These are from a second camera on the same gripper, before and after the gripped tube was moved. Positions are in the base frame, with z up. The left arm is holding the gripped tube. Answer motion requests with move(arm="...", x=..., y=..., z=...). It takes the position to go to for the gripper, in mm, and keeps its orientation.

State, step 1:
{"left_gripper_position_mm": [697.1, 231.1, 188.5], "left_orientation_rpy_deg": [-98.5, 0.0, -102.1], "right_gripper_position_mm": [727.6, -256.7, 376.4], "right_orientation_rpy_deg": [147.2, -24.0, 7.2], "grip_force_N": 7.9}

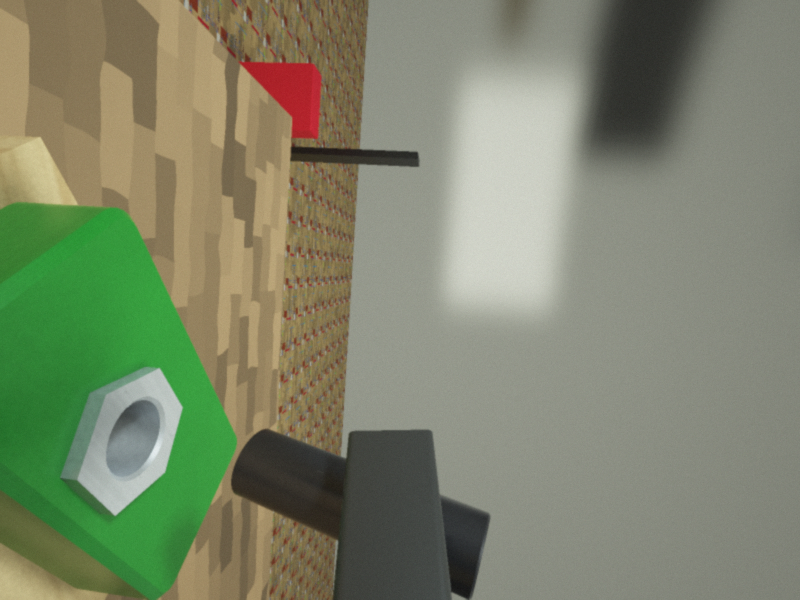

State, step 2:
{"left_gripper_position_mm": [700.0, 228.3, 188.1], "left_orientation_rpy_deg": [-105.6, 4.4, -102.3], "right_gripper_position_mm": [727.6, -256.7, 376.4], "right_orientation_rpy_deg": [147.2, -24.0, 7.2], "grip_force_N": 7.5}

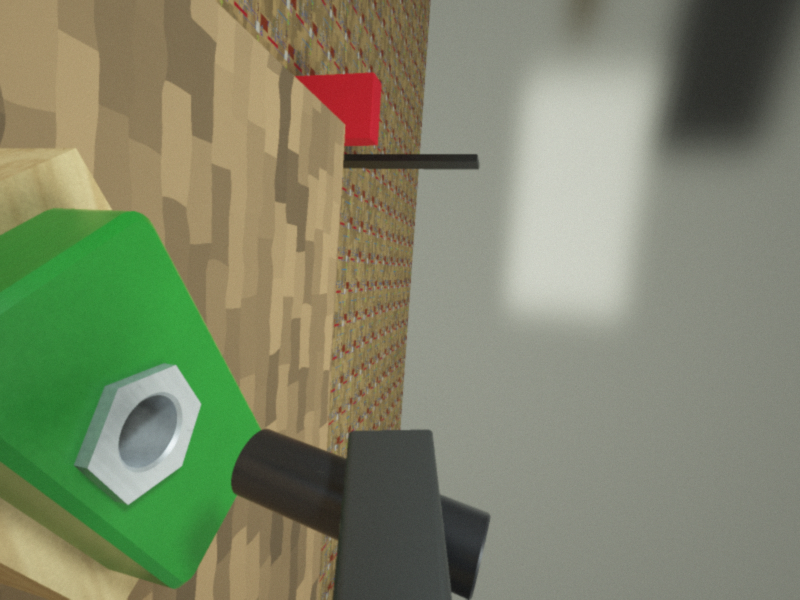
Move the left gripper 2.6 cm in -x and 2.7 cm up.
move(arm="left", x=674.0, y=228.3, z=215.1)
